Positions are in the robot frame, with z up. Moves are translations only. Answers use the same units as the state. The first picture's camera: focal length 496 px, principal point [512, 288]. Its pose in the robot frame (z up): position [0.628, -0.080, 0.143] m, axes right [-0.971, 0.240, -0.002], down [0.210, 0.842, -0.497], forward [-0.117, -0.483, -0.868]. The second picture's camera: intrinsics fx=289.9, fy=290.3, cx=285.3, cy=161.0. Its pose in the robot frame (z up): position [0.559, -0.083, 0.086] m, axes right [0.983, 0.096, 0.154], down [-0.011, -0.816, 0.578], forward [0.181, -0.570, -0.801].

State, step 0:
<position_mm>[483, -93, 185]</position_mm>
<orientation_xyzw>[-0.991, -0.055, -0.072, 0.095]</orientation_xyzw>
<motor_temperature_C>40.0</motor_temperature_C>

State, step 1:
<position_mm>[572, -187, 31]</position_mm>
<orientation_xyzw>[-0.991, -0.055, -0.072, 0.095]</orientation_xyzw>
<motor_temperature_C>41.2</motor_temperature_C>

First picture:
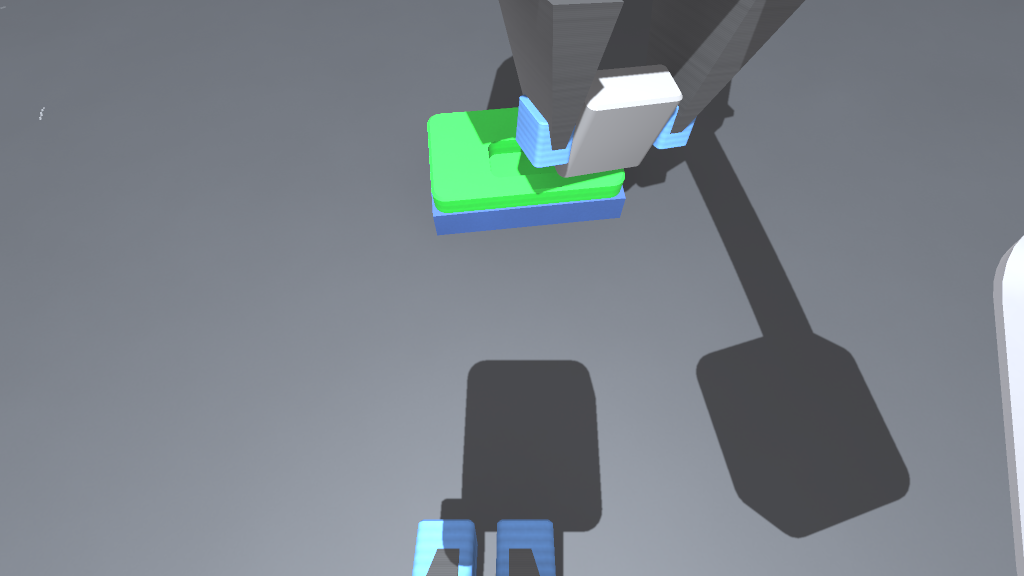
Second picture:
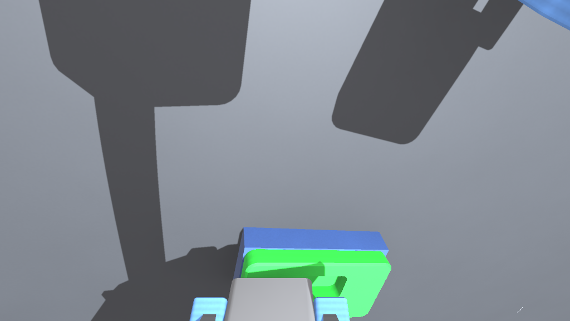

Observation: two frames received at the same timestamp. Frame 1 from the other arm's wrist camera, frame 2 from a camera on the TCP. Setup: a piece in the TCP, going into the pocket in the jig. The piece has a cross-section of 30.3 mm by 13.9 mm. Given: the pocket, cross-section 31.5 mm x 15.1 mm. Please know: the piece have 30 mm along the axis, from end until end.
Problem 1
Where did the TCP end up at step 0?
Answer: [483, -93, 185]
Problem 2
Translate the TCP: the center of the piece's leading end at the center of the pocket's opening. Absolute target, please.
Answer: [589, -195, 28]
